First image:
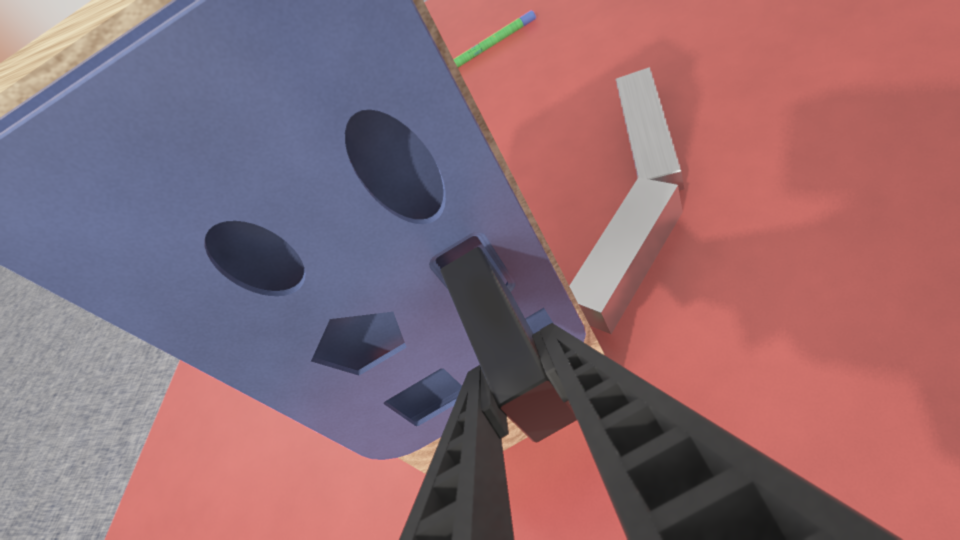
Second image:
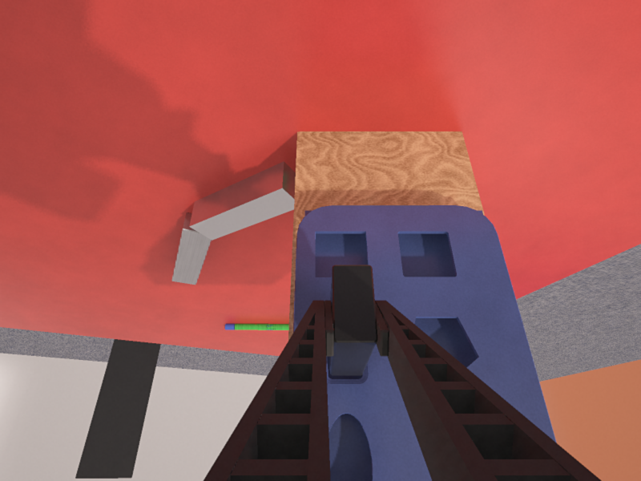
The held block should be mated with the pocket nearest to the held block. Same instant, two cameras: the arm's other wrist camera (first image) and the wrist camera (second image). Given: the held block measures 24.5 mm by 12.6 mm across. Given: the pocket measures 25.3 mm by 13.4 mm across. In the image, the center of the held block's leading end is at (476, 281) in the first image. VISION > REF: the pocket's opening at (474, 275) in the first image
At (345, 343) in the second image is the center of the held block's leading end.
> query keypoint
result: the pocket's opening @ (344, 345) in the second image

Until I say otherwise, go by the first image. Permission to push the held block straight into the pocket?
Yes. It's lined up and straight, so guide it straight in.
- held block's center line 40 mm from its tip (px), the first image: (534, 399)
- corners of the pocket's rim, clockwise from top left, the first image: (434, 262), (477, 236), (510, 287), (472, 309)
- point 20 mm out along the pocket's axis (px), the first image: (500, 326)
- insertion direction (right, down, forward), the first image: [-0.33, -0.64, 0.69]
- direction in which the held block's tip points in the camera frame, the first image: [-0.33, -0.65, 0.69]
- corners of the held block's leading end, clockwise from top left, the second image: (330, 315), (358, 315), (361, 374), (331, 374)
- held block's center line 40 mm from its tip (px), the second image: (352, 306)
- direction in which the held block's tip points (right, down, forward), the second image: [0.00, 0.52, 0.86]
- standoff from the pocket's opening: 0.003 m
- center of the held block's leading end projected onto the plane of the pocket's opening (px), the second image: (345, 345)
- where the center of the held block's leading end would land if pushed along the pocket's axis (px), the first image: (474, 275)
